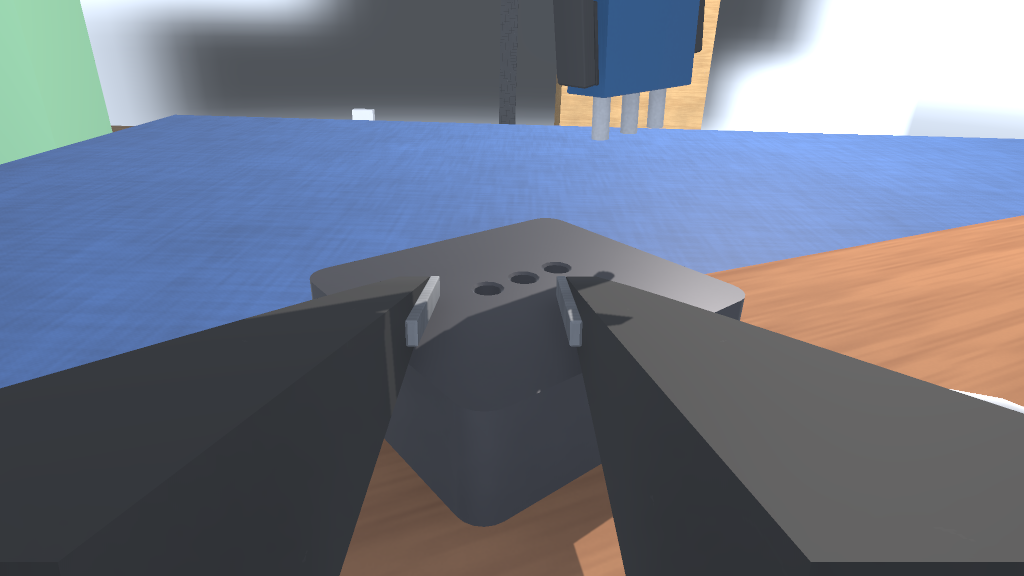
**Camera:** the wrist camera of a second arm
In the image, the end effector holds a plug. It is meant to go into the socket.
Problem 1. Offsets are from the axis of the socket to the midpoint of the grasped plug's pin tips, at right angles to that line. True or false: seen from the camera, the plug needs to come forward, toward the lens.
True
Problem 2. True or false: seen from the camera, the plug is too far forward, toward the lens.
False
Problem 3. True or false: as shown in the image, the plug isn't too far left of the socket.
True
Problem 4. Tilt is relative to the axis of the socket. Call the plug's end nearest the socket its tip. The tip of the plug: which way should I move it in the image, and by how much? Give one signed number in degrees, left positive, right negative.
2°
